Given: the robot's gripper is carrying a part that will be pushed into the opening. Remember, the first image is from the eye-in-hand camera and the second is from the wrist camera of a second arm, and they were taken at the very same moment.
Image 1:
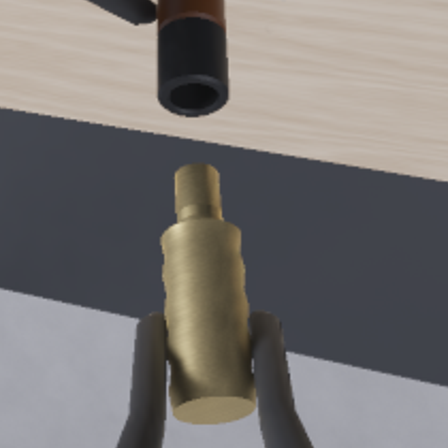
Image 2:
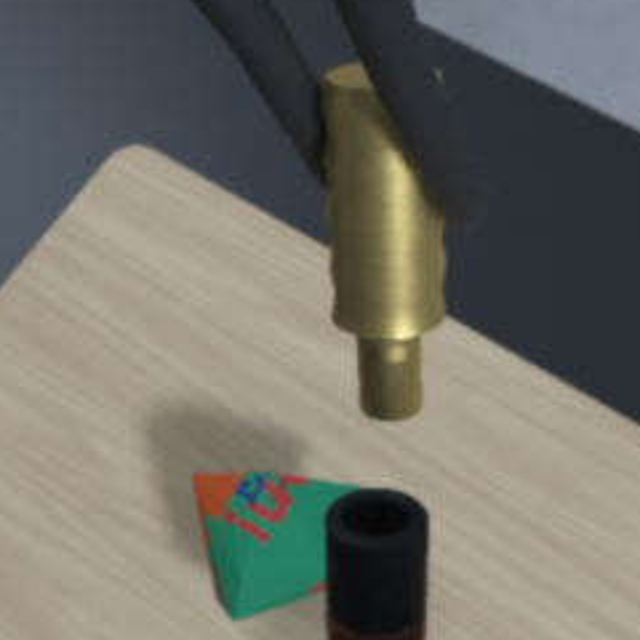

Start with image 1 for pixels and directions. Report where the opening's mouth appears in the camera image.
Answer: (193, 98)

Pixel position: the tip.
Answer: (196, 174)

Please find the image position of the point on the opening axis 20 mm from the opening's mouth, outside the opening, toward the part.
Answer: (197, 239)

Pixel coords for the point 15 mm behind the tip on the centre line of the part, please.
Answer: (204, 286)

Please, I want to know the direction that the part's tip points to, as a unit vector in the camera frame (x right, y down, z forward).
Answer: [-0.08, -0.77, 0.63]

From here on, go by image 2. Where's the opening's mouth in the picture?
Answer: (377, 514)

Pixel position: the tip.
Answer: (390, 407)

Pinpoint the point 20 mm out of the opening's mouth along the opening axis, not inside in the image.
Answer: (379, 312)

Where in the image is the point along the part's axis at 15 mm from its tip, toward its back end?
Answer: (386, 246)

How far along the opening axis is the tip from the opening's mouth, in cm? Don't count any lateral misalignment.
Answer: 1.01 cm

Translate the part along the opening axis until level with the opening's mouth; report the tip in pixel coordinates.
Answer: (389, 504)

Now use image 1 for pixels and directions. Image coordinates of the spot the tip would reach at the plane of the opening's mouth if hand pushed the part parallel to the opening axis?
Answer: (194, 107)

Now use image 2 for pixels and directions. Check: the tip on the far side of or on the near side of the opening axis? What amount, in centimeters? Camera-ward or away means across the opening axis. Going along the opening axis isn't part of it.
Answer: Far side, 0.16 cm

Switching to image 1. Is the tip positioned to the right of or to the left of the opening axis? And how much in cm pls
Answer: Right, 0.01 cm
